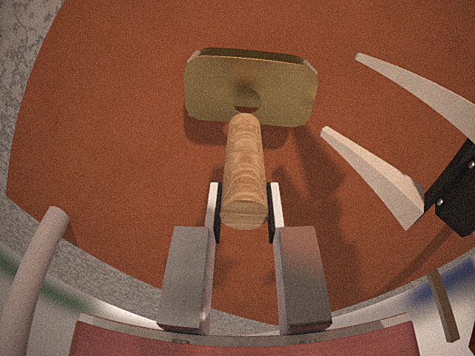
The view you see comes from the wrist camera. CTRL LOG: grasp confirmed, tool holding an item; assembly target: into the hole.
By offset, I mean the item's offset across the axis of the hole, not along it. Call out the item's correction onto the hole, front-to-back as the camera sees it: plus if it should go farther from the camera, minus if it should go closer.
-1.7 mm
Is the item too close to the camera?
No.
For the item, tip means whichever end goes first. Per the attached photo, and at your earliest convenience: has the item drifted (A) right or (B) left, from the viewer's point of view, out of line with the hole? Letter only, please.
B
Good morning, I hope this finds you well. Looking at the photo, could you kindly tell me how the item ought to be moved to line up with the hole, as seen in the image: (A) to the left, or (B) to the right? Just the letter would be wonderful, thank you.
B
